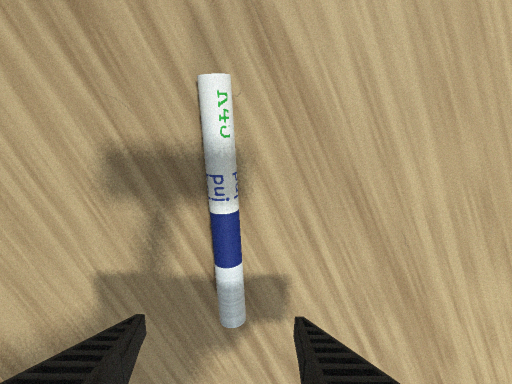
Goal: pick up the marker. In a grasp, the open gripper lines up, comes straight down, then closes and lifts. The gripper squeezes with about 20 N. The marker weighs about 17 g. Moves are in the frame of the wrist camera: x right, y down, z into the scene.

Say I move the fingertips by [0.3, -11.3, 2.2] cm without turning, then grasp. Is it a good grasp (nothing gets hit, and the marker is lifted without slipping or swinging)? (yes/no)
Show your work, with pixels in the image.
Open fingertips: [168, 74] and [294, 79]
Their height above the table: 0.3 cm
Way in: clear.
The fingers overlap it by 1.3 cm from their tips.
Width at the pads: 1.5 cm
Once gripped, the pads press on it head-on.
Weight: about 17 g
Center of mass: [224, 212], 6.9 cm horizontally from the middle of where it's gripped
The pads can hold that.
Answer: yes
